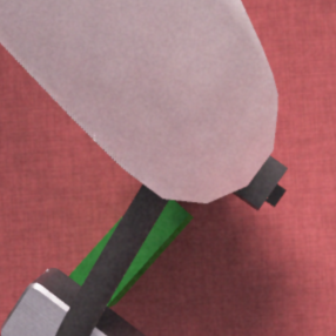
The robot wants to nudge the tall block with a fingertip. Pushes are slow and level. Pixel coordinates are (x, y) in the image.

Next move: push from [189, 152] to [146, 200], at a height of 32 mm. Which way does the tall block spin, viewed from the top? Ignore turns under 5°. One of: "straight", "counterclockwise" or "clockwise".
counterclockwise
